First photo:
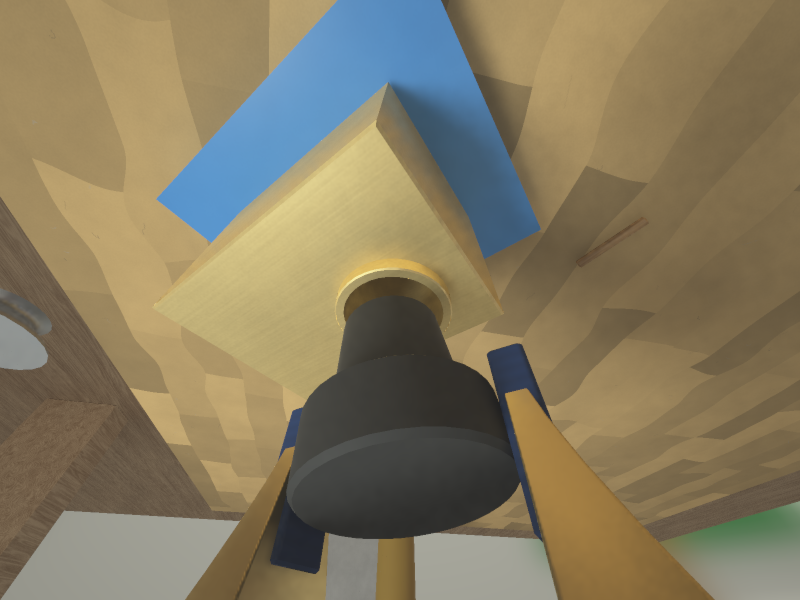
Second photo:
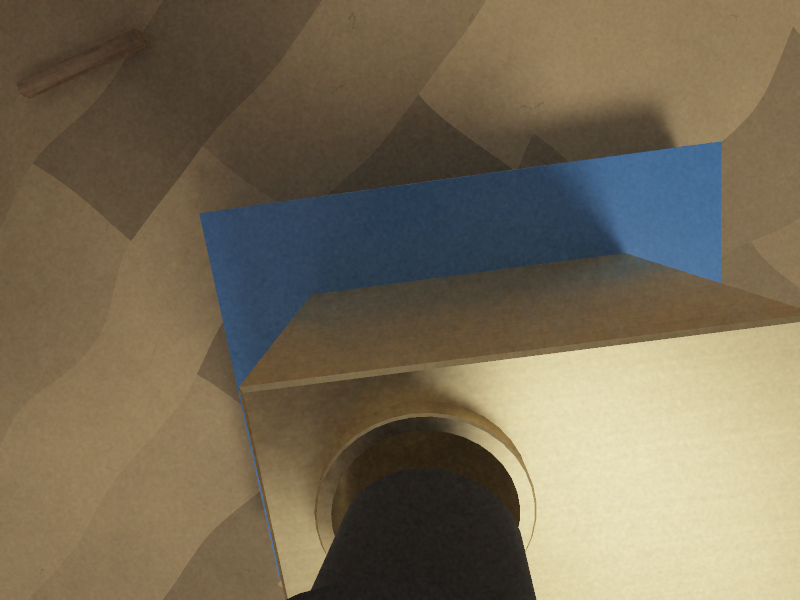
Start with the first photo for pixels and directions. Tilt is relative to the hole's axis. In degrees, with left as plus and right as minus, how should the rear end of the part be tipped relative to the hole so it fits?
+5.5°
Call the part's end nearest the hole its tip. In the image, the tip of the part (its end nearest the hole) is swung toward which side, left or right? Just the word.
left
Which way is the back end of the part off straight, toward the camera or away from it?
Toward the camera, by 5.1°.
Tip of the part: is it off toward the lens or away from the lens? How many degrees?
Away from the lens, 5.1°
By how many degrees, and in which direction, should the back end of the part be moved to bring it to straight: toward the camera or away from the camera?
5.1°, away from the camera
